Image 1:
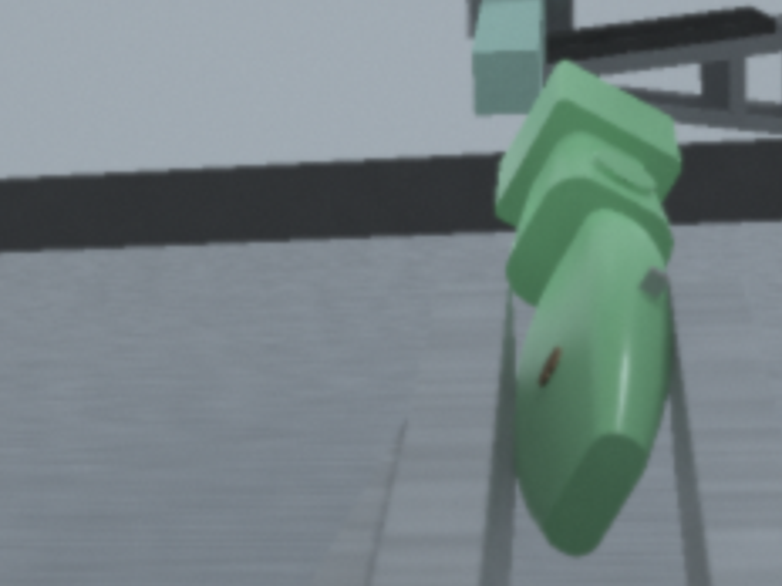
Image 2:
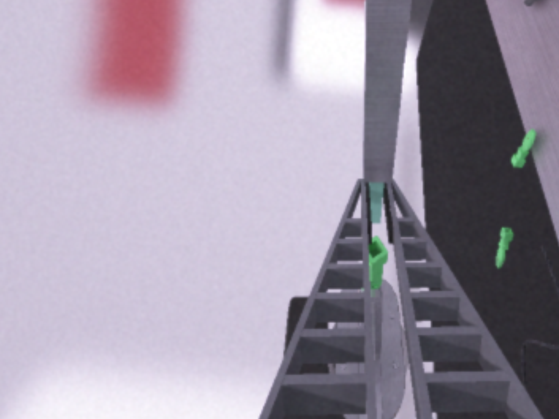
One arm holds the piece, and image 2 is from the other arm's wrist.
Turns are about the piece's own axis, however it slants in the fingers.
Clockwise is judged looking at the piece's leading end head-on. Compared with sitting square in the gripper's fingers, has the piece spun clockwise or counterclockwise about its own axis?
counterclockwise
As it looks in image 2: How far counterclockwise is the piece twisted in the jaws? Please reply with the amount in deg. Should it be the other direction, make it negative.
31
